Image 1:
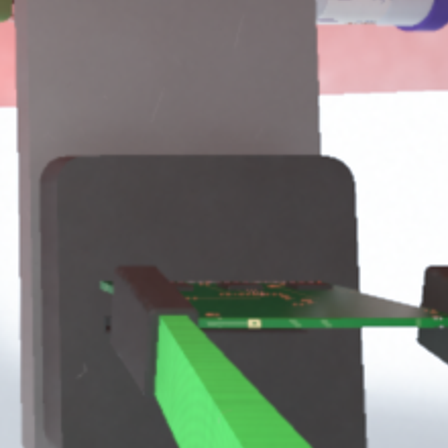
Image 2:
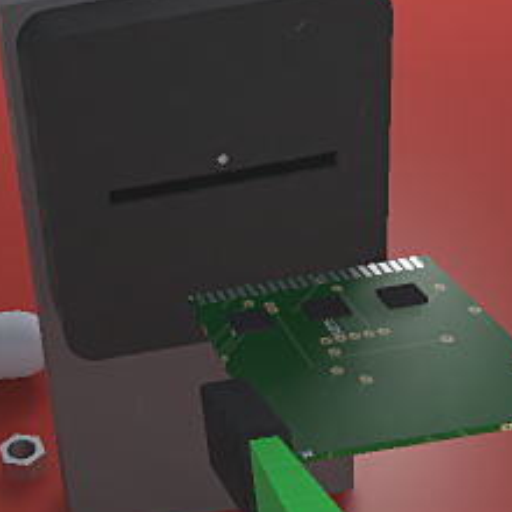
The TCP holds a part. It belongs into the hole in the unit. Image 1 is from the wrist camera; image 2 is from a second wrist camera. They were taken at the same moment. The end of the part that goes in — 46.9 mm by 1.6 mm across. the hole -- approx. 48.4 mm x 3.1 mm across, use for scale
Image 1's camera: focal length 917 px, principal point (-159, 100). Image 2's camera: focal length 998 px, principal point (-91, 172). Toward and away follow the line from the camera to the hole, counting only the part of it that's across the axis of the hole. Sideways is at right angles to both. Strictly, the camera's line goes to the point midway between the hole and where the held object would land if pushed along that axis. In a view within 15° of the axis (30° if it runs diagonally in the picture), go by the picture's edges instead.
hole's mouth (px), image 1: (206, 324)
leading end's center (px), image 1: (208, 284)
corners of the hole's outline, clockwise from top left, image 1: (106, 317), (305, 317), (306, 330), (106, 330)
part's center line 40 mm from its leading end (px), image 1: (297, 314)
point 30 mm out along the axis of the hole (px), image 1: (261, 349)
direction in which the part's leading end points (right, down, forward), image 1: [0.01, 0.07, 1.00]
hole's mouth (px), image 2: (223, 179)
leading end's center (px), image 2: (306, 278)
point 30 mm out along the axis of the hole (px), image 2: (275, 246)
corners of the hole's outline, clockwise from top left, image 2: (110, 192), (336, 152), (336, 165), (111, 205)
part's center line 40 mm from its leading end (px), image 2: (405, 404)
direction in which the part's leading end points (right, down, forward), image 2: [-0.04, -0.41, 0.91]
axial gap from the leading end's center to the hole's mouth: 23 mm
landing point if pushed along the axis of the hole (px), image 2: (263, 224)
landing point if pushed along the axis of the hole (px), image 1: (170, 271)

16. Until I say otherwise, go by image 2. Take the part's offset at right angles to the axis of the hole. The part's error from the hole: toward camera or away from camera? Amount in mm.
Away from camera, 15 mm.
